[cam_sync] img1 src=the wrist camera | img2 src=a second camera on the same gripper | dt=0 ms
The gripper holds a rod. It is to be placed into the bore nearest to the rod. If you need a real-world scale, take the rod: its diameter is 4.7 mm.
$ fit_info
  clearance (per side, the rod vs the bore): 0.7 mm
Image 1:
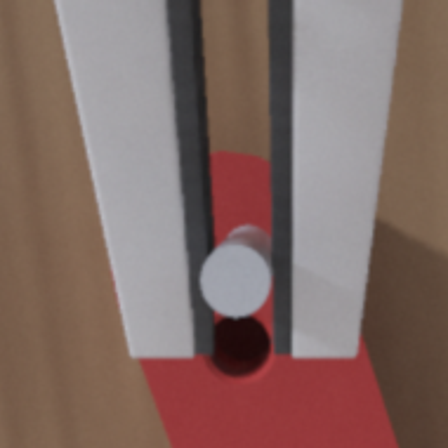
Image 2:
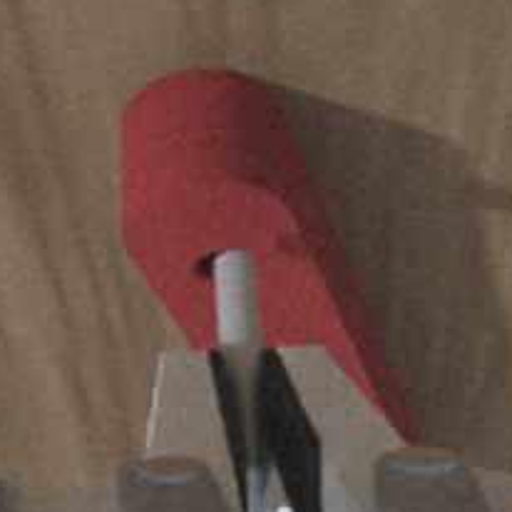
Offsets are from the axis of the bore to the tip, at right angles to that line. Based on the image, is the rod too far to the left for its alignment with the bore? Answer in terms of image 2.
No
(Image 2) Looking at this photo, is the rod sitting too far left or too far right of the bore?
It's sitting too far right.
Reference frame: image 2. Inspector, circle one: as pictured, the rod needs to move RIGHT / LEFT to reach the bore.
Left
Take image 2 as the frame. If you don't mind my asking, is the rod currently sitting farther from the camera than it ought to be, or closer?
closer
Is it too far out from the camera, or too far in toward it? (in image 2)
Too far in toward the camera, 9 mm.
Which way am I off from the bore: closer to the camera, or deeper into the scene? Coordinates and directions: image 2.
Closer to the camera.
